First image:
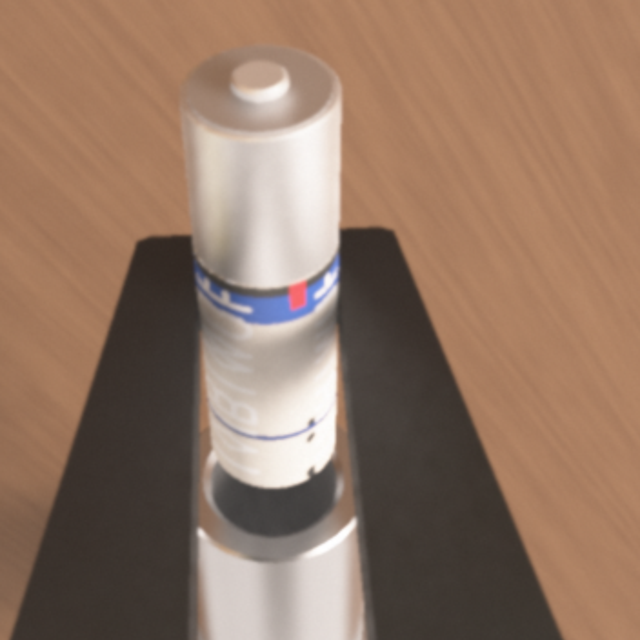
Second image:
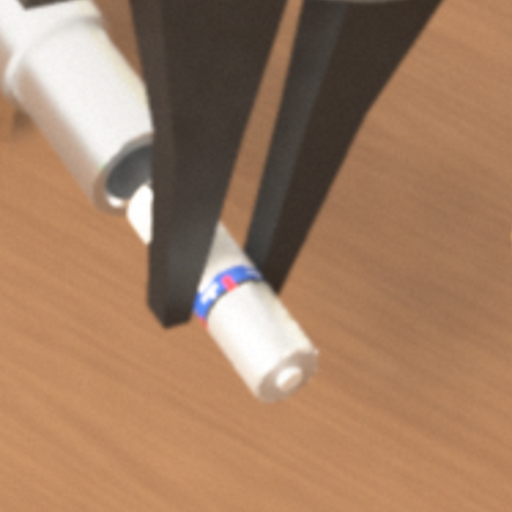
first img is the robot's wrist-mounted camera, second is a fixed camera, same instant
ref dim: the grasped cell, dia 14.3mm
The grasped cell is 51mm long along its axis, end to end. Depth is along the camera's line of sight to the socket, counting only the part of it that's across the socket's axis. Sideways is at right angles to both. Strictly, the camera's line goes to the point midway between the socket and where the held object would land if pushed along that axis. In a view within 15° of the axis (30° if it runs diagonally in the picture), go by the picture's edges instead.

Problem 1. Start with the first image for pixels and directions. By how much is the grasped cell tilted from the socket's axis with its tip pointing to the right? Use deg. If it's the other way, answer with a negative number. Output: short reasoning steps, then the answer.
Tip at [273, 438]
50 mm back along its center line: [259, 87]
If it were straight, that would be at [258, 87]
The difference has a component of 1.4 px to the right
At about 11.38 px/mm, that's 1.4 / 11.38 = 0.1 mm
Its tail end leans asin(0.1 / 50) = 0° that way
Answer: 0
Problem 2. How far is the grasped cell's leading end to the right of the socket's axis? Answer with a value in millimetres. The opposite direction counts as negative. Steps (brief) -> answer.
Tip at [273, 438], socket at [273, 477]
Gap along the axis ≈ 7.8 mm
Pushed straight in, it lands at [274, 477]
Its miss has a component of 1.4 px to the right
Scale that way ≈ 8.28 px/mm
Offset = 1.4 / 8.28 = 0.2 mm
Answer: 0.2
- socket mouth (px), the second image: [141, 174]
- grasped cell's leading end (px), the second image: [159, 199]
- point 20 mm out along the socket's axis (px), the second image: [189, 240]
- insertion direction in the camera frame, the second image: [-0.45, -0.57, 0.68]
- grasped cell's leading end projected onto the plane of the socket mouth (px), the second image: [140, 174]
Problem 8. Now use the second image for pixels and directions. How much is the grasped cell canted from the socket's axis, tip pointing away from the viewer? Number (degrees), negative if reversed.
0
